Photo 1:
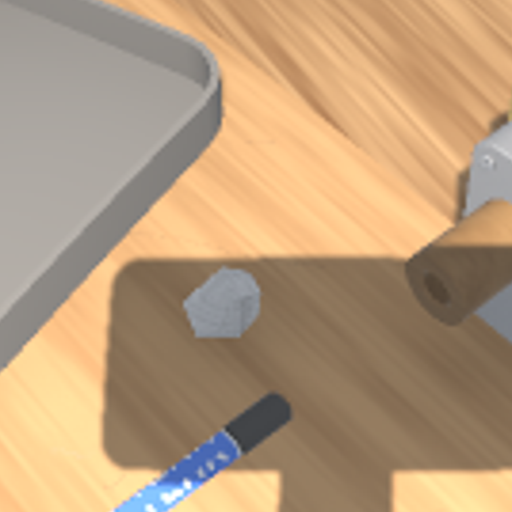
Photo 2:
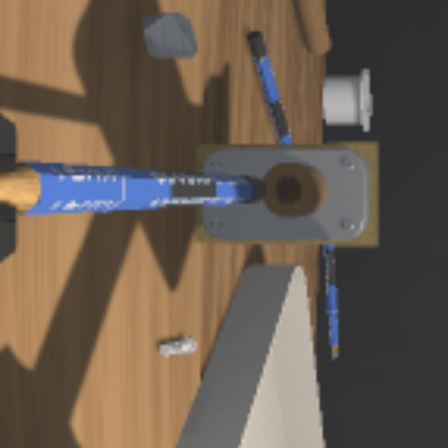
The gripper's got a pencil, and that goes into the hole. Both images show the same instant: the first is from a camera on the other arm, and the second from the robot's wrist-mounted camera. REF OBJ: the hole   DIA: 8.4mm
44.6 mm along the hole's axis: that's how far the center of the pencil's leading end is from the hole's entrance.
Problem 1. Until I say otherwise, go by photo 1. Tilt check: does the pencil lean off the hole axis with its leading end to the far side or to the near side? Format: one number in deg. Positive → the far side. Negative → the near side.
0

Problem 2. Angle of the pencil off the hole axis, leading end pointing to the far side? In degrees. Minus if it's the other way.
0
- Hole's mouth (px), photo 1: [434, 290]
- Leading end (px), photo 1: [283, 403]
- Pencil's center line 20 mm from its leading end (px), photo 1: [210, 458]
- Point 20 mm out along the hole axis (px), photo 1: [369, 339]
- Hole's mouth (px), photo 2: [288, 190]
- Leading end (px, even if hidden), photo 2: [254, 189]
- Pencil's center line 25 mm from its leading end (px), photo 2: [229, 189]
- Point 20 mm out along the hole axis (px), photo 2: [274, 190]
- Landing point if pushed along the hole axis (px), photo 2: [287, 189]
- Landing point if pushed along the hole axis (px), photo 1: [433, 291]
